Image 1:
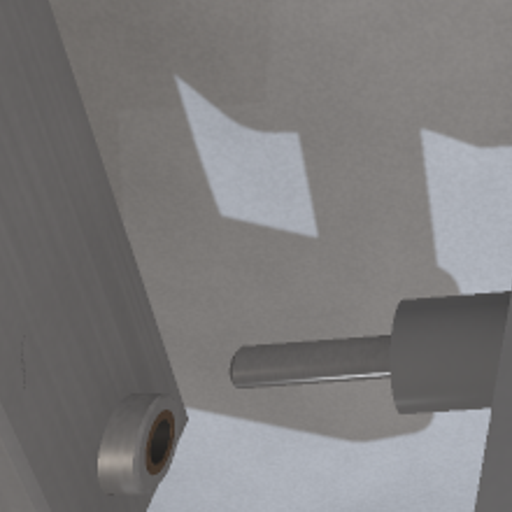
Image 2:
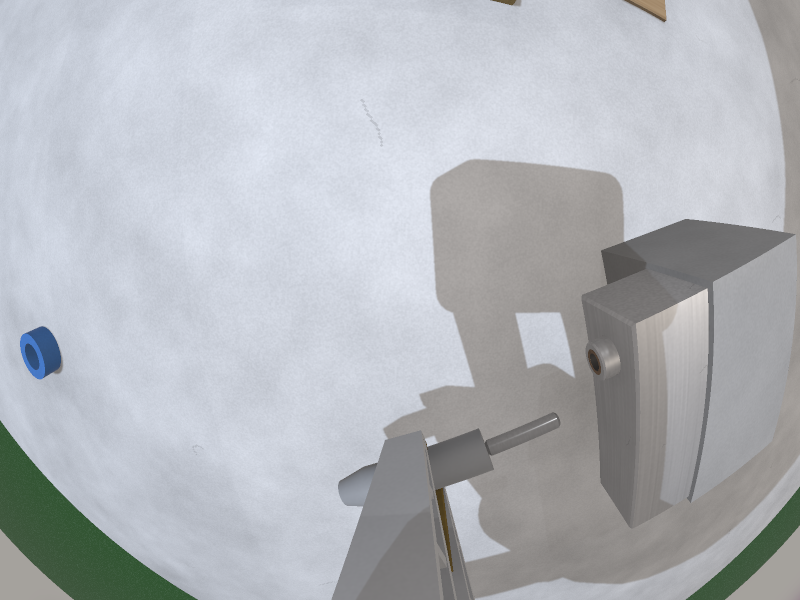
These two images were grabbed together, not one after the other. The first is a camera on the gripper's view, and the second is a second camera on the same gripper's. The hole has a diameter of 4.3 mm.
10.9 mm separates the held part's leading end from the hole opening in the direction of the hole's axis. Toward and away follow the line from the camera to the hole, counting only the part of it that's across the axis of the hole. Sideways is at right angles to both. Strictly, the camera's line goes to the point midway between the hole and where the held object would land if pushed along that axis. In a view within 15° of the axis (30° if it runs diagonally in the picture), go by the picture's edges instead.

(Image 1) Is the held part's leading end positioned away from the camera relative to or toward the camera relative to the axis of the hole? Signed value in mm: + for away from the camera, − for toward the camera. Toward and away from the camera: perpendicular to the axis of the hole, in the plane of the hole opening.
-8.7
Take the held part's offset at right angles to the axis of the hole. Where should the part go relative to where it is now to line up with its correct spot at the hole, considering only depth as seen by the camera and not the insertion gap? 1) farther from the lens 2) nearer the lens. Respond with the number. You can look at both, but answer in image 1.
1
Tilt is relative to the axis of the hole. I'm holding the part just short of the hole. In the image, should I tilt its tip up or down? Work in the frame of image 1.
Up
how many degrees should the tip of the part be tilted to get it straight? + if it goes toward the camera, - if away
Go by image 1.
+2°
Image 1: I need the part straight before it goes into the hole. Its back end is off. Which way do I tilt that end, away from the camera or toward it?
Away from the camera.
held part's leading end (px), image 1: [235, 367]
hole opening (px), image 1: [160, 441]
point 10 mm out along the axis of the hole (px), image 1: [248, 439]
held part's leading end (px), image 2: [558, 418]
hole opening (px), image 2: [594, 362]
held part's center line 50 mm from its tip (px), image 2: [360, 489]
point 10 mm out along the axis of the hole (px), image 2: [555, 378]
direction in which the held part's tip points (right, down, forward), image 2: [0.92, -0.37, -0.09]
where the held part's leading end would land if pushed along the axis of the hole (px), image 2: [598, 401]
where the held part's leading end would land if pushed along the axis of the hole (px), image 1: [134, 371]
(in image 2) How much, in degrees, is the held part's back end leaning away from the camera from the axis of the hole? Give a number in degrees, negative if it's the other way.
2
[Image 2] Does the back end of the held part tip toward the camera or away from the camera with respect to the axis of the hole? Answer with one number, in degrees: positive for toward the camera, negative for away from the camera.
-2
